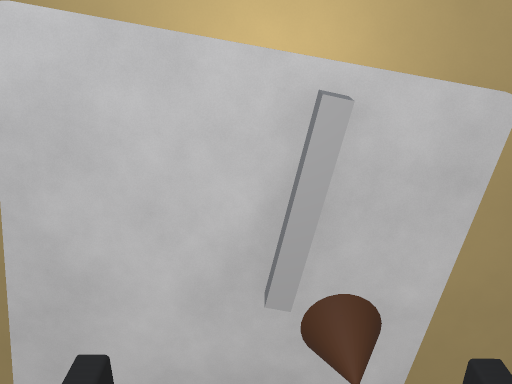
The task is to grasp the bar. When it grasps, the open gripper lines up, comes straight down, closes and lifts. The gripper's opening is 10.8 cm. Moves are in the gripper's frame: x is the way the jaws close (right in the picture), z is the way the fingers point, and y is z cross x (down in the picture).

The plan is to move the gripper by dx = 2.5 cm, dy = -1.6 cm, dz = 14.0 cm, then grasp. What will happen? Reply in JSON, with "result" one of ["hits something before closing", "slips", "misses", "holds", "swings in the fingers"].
{"result": "holds"}

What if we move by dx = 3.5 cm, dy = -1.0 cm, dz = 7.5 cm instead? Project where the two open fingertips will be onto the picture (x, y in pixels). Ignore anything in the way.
(236, 235) and (468, 237)

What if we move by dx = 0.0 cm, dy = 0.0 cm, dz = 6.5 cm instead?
(160, 263) and (396, 266)

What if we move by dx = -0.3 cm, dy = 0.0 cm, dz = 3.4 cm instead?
(135, 307) and (413, 310)
